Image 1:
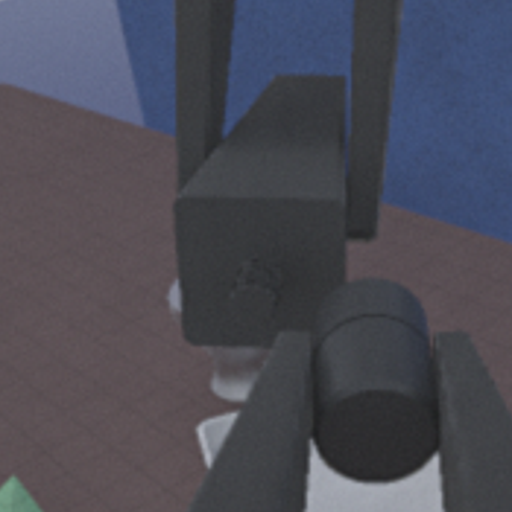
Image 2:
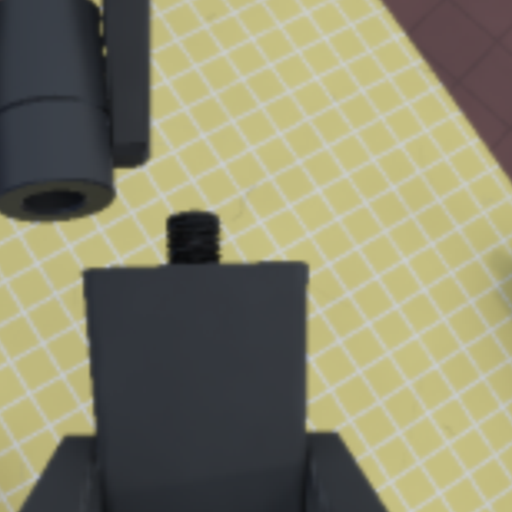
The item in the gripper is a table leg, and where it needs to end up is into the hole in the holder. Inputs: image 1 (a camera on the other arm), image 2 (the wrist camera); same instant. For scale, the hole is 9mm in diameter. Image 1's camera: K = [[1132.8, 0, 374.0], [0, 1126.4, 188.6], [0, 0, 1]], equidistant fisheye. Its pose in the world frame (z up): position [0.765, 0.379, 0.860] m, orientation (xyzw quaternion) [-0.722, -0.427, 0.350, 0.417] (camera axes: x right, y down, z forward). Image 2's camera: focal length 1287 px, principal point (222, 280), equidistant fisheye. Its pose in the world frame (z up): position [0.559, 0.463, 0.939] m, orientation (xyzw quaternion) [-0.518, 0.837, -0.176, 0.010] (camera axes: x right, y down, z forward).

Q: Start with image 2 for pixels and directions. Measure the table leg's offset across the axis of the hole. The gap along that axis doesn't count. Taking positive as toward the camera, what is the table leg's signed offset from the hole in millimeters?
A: +2 mm

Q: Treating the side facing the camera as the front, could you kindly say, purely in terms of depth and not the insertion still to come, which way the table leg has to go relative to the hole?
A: Toward the back

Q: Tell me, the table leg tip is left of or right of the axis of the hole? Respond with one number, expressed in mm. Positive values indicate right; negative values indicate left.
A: +19

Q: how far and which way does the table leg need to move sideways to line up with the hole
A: 19 mm left

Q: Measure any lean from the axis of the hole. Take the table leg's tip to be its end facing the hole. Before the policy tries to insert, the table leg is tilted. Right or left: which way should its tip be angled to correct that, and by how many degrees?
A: Left, 4 degrees

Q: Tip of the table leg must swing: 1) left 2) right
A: 1

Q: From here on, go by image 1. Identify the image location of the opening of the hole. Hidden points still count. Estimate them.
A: (371, 325)

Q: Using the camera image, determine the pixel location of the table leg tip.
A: (252, 306)

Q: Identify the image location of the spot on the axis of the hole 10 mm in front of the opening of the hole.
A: (370, 296)

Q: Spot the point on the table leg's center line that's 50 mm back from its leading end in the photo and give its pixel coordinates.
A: (286, 189)

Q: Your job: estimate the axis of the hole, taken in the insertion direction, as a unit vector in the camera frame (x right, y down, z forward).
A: [0.03, 0.39, -0.92]

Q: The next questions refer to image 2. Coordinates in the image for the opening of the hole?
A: (54, 202)

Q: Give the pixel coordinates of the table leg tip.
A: (192, 218)

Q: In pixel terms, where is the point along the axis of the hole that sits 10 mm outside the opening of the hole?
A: (59, 269)

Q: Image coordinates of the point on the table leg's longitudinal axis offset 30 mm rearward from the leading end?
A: (200, 427)

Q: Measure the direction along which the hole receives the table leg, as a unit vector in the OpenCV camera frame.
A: [-0.11, -0.96, 0.27]

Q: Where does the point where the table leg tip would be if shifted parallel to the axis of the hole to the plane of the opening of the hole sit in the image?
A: (189, 186)

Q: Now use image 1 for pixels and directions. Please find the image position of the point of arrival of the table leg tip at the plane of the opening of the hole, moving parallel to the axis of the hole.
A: (250, 320)
